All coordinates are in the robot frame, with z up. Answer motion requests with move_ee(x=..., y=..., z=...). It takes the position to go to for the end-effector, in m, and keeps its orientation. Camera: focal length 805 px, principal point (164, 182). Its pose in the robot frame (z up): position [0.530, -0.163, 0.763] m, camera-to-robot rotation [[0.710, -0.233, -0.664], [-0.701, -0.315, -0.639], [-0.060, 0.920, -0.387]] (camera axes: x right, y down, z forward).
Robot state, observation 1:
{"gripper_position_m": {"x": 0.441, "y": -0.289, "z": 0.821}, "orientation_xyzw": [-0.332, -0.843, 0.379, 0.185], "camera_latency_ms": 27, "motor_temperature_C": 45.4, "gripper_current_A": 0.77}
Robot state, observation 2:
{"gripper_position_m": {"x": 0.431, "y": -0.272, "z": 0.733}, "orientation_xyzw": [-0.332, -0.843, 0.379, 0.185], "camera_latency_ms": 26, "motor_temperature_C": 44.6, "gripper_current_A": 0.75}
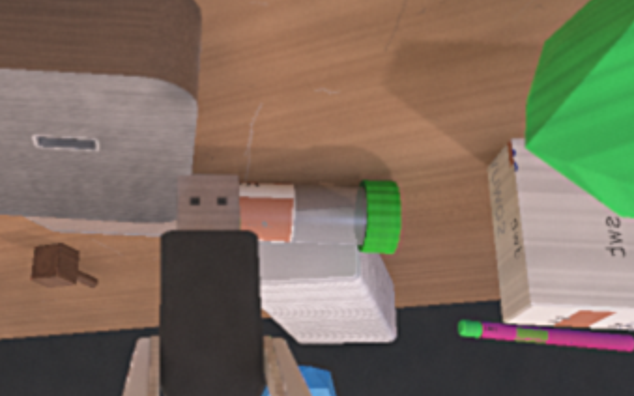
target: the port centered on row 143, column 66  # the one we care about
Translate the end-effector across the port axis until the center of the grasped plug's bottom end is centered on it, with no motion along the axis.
move_ee(x=0.404, y=-0.257, z=0.733)
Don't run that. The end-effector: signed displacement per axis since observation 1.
{"x": -0.010, "y": 0.017, "z": -0.088}
